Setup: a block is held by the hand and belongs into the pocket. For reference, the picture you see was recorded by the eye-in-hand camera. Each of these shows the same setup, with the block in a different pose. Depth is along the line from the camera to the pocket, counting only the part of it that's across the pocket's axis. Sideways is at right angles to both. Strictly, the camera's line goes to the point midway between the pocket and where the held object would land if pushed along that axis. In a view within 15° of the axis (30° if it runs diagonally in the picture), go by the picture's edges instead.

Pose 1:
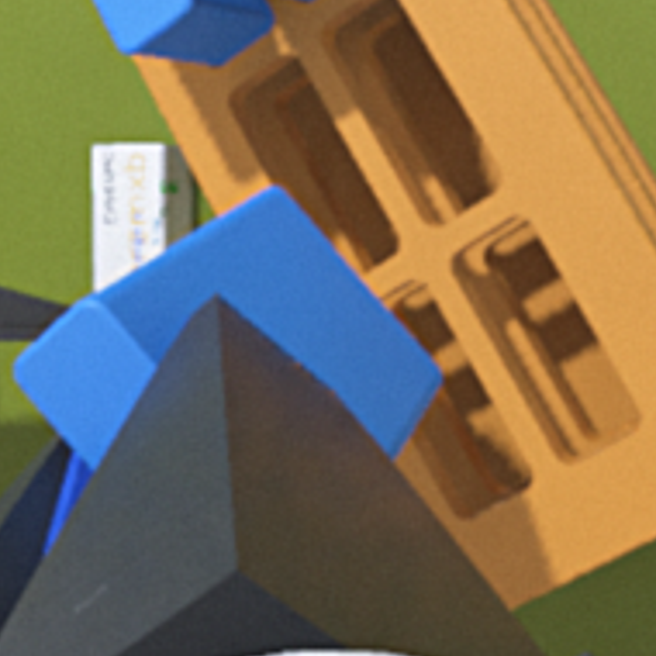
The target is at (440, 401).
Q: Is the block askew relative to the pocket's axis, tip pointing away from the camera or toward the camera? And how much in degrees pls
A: away, 2.7 degrees
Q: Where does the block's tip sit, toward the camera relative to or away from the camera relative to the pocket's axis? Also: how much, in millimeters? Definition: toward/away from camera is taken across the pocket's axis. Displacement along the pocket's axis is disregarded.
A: away, 1.8 mm
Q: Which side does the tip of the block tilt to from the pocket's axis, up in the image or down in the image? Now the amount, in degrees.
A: up, 12.0 degrees
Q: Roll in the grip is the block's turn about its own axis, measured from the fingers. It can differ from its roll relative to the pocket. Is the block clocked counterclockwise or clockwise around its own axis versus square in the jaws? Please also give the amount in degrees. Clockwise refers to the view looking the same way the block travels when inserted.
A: counterclockwise, 0.2 degrees

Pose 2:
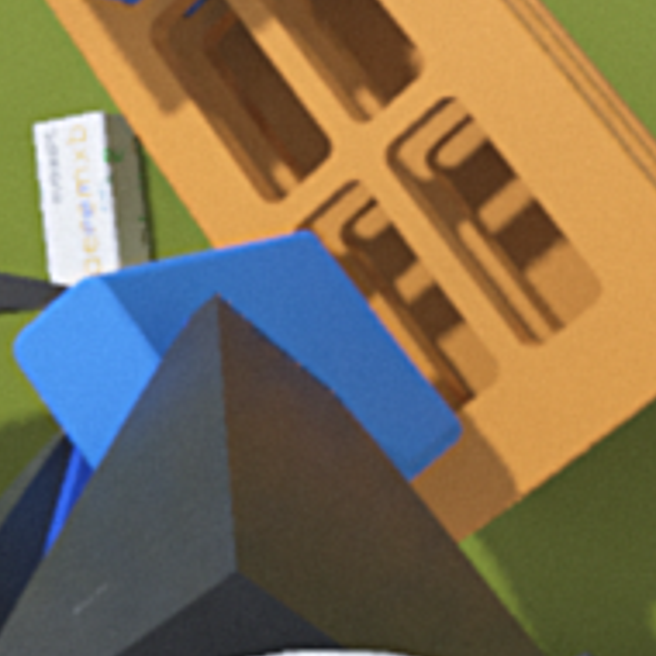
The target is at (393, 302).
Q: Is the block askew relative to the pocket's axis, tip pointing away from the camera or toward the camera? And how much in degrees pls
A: away, 2.5 degrees
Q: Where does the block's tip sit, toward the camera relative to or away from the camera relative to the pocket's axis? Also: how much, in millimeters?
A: away, 2.9 mm
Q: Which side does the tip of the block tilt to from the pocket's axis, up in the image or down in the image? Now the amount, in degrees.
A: up, 3.9 degrees
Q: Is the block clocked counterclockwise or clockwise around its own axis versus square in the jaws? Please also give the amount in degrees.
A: 0.0 degrees

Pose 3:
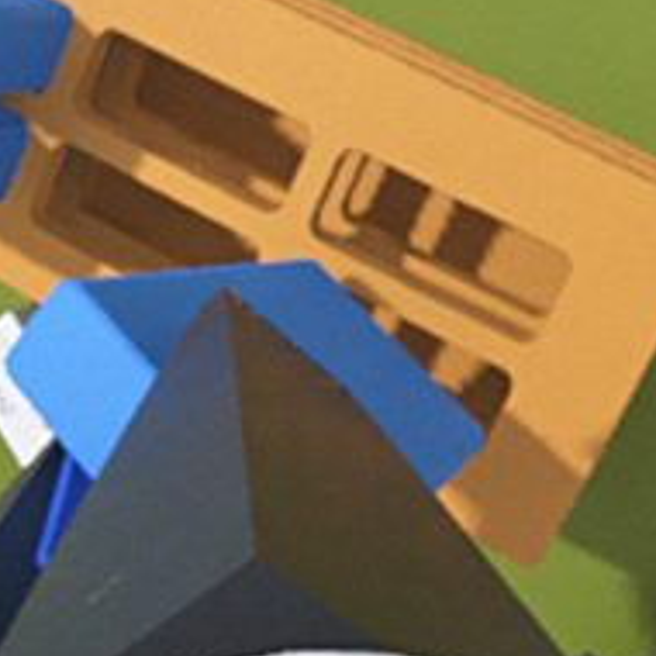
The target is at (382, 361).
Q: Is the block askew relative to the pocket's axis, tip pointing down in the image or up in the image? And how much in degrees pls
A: down, 6.5 degrees
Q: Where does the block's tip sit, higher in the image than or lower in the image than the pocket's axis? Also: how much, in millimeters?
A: higher, 0.1 mm
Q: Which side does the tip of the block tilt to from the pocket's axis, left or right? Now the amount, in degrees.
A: right, 8.7 degrees
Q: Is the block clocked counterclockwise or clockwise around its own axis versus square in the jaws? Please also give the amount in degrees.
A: counterclockwise, 8.9 degrees

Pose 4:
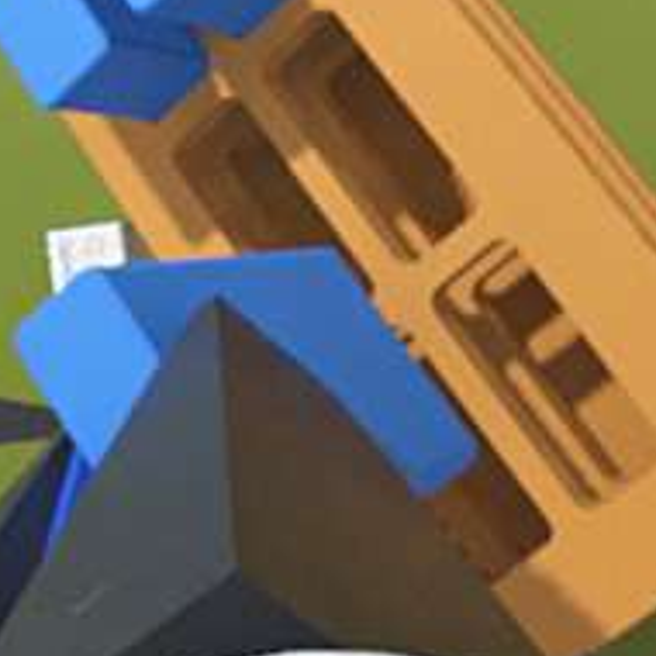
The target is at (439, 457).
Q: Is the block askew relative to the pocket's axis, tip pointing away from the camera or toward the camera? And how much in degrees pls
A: away, 0.1 degrees
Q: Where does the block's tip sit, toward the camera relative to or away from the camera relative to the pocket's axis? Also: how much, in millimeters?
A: away, 4.7 mm
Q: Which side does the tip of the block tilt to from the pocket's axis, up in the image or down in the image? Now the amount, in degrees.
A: up, 0.5 degrees
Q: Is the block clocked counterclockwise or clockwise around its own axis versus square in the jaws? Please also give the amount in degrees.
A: 0.0 degrees

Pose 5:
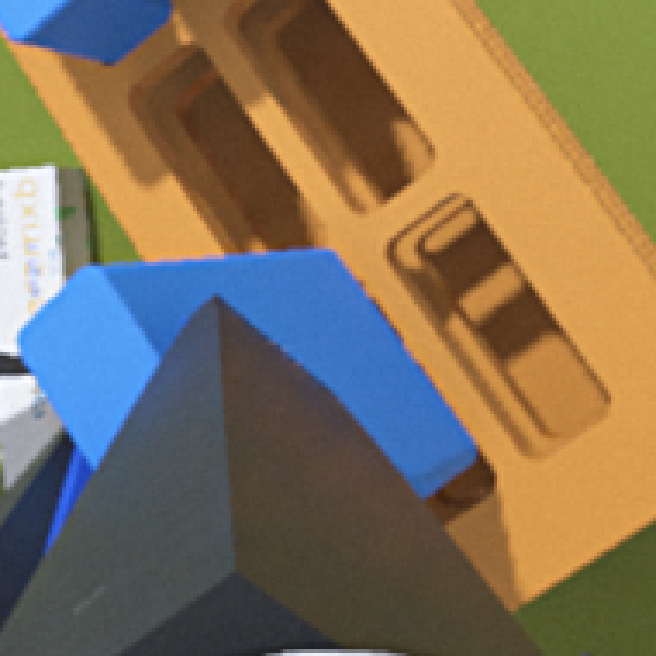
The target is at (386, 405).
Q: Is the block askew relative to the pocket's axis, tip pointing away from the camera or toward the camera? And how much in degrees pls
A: toward, 6.1 degrees
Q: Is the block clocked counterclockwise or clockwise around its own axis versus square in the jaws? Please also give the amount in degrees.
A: 0.0 degrees

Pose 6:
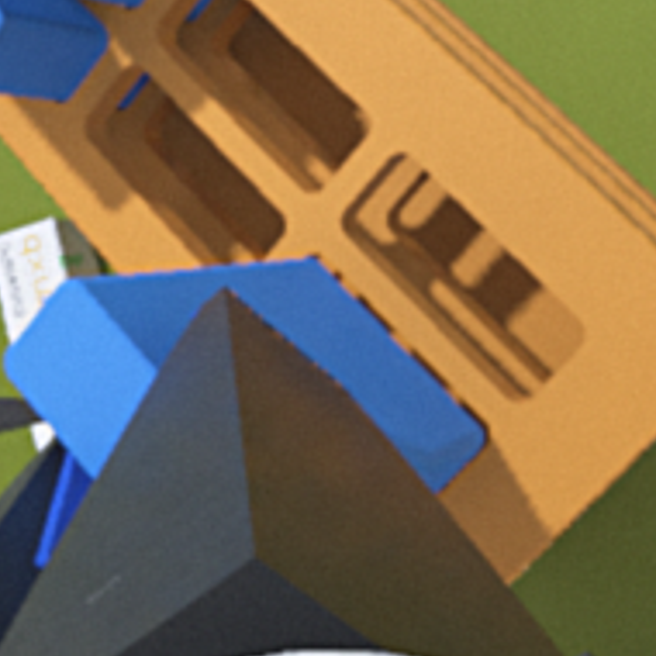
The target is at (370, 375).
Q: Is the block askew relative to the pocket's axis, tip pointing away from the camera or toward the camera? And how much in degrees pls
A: toward, 0.3 degrees
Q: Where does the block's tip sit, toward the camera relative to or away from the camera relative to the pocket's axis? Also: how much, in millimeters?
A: toward, 0.1 mm
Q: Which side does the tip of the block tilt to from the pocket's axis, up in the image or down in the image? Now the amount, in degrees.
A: down, 0.1 degrees
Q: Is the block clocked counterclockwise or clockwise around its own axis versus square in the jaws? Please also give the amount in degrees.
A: counterclockwise, 8.4 degrees
